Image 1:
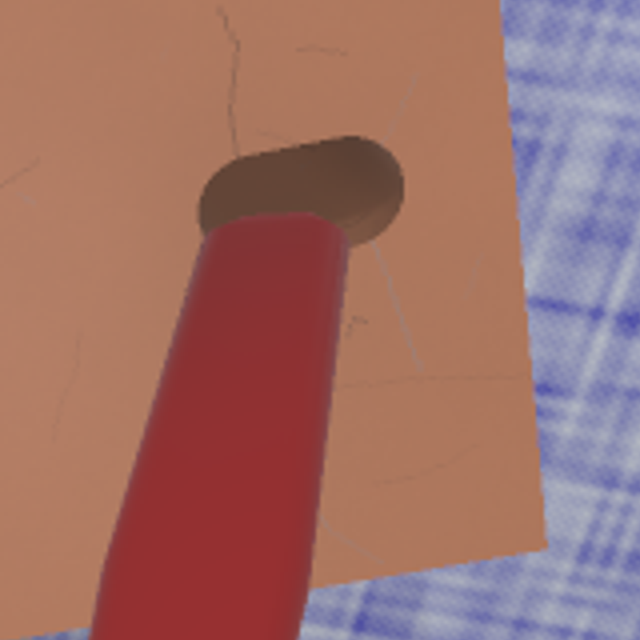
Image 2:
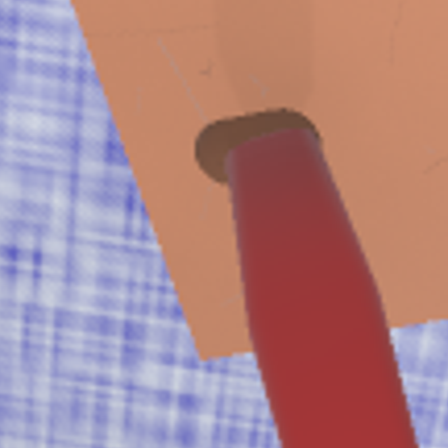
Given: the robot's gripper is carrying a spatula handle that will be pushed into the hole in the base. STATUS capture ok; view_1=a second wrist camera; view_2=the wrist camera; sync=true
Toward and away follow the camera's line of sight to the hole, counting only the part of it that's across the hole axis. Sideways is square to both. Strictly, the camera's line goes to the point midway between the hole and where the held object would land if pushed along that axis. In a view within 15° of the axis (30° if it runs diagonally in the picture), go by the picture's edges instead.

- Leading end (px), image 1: (278, 228)
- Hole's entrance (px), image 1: (300, 201)
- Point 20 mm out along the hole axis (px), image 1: (362, 286)
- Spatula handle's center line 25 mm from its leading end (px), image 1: (246, 377)
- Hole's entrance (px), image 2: (257, 147)
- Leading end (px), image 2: (270, 143)
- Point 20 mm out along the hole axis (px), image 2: (221, 223)
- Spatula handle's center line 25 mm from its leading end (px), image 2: (288, 214)
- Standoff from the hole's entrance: 2 mm
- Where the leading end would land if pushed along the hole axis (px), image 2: (273, 136)
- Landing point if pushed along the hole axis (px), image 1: (272, 220)
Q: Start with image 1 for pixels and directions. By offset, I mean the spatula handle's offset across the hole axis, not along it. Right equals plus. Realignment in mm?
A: 2 mm
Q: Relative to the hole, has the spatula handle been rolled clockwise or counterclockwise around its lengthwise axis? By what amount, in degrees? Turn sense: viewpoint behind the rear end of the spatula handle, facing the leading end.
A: 1 deg clockwise
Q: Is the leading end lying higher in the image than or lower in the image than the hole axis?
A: Lower
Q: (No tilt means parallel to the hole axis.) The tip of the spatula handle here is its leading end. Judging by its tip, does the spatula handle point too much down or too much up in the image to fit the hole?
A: up
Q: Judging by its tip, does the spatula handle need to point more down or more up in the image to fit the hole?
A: down
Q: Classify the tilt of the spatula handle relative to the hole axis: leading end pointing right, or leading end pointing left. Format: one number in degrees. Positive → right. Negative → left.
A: 17
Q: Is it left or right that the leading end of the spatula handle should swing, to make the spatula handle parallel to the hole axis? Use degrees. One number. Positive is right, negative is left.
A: -17
